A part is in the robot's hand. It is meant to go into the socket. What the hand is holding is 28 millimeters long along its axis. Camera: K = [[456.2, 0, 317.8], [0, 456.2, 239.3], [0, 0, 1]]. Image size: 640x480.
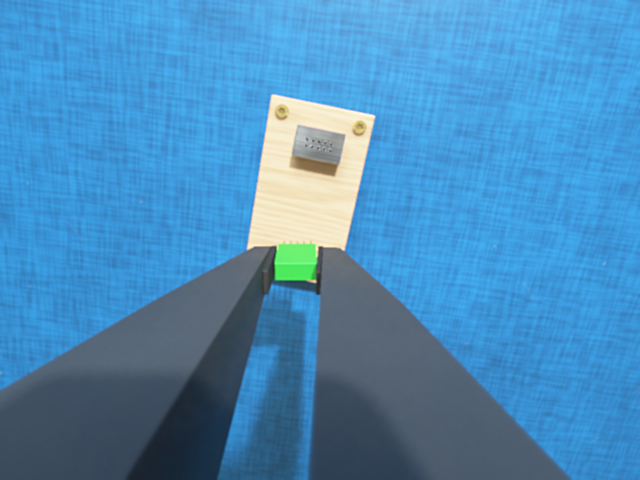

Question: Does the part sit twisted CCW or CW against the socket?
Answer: It sits twisted 11° CCW.
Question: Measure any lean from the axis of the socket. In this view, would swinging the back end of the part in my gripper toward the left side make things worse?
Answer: No
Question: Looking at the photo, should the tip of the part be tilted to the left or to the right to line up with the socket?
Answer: To the right.
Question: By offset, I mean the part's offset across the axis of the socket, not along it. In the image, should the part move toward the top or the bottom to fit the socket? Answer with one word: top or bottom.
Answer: top
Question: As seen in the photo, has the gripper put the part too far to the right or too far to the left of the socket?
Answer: It has put it too far to the left.
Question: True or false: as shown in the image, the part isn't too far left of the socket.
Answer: False
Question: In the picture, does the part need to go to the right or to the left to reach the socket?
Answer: It needs to go to the right.
